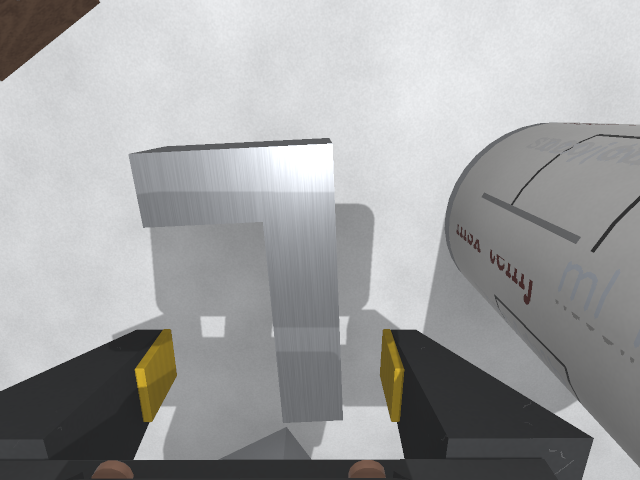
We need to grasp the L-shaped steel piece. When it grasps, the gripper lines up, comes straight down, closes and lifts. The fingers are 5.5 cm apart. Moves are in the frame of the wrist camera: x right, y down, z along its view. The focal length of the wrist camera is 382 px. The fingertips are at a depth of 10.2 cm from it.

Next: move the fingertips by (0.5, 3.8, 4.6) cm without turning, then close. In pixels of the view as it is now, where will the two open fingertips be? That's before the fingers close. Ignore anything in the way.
(232, 416) and (375, 416)

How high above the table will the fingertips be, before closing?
1.5 cm

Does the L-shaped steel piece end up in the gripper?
No

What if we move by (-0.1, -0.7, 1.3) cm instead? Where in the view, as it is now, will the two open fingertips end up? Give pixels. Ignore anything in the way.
(187, 317) and (370, 317)

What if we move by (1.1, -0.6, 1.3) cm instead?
(226, 321) and (409, 321)
